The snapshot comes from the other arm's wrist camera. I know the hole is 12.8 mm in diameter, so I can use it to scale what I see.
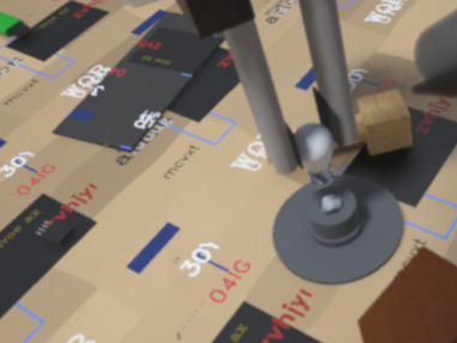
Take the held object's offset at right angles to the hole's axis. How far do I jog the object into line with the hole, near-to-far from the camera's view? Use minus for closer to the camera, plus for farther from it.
-5.1 mm
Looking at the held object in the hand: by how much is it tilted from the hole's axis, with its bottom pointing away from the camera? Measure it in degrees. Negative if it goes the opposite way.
-1
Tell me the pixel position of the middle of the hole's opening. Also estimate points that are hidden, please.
[331, 204]
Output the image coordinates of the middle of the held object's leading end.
[321, 179]
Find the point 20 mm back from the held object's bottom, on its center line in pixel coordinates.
[314, 151]
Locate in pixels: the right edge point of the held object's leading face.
[333, 176]
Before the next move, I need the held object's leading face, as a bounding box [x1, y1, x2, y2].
[310, 170, 333, 187]
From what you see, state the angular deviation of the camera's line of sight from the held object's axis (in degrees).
43°
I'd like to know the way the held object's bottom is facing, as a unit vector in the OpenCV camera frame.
[0.11, 0.61, 0.78]
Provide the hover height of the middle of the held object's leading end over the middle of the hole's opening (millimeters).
14.8 mm
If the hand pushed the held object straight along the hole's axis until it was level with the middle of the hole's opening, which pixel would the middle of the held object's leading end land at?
[326, 197]
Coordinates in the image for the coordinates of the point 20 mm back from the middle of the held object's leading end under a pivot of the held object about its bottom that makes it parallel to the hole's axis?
[314, 151]
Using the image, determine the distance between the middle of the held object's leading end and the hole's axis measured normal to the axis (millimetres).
5.3 mm
